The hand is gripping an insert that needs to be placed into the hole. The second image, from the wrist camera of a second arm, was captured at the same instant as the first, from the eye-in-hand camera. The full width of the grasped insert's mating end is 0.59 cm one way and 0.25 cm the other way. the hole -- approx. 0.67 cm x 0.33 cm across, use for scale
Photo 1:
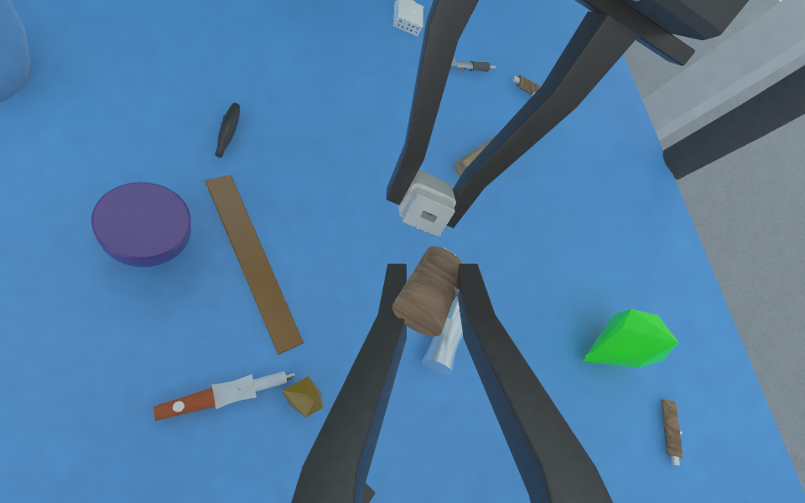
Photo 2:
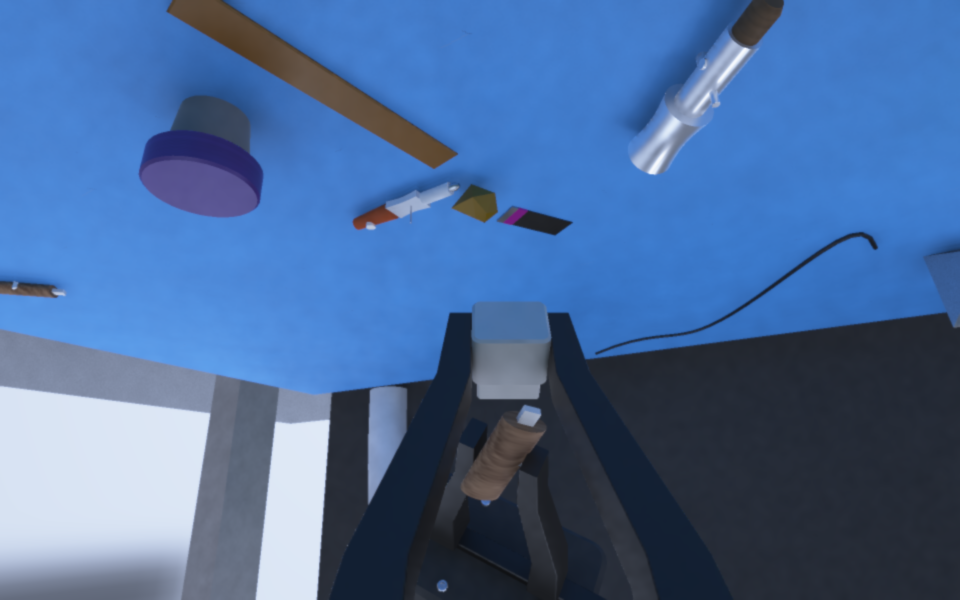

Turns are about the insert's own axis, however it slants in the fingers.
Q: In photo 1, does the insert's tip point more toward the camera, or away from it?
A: away
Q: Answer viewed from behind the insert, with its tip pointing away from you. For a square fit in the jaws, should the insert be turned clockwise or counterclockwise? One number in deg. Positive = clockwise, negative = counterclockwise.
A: -28
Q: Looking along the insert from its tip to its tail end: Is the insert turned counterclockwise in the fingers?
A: yes
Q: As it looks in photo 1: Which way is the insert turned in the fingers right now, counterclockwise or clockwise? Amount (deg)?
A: clockwise, 28°
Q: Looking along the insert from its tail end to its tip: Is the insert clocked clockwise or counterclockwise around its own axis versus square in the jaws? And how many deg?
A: clockwise, 28°
